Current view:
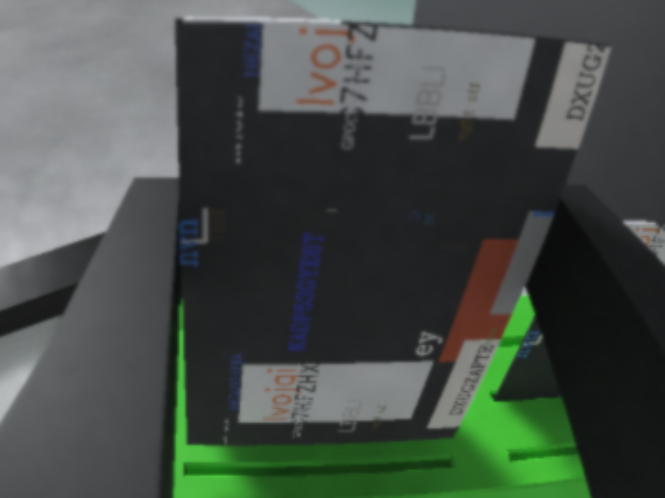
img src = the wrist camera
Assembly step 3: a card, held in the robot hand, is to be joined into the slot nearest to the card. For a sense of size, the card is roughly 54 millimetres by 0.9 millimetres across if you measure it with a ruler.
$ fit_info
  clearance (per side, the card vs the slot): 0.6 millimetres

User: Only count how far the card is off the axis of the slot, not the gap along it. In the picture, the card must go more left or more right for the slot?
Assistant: More right

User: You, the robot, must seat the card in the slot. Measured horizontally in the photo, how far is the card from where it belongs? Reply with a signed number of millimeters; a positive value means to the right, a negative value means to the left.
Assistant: -1.2 mm

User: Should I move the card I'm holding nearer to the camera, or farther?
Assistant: I should move it nearer.
